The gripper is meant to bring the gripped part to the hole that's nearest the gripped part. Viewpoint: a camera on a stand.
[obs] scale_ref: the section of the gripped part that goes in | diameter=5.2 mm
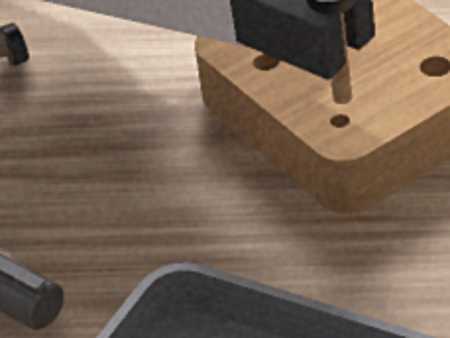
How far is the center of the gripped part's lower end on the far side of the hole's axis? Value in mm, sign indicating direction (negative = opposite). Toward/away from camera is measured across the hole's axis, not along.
-2.9
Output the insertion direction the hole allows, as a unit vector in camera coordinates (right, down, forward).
[-0.03, 0.80, 0.60]
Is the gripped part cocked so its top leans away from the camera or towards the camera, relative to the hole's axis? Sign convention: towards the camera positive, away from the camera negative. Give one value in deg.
2
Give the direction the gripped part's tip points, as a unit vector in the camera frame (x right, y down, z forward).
[-0.01, 0.78, 0.63]
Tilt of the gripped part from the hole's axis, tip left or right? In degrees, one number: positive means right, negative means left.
1
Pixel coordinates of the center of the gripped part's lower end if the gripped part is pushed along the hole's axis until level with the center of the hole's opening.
(345, 127)
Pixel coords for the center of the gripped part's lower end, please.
(342, 97)
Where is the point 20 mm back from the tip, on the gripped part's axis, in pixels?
(336, 41)
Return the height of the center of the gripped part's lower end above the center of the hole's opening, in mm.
10.7
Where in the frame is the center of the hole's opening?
(340, 120)
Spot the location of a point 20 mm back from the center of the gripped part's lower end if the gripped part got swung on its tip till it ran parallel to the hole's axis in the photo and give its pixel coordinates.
(337, 39)
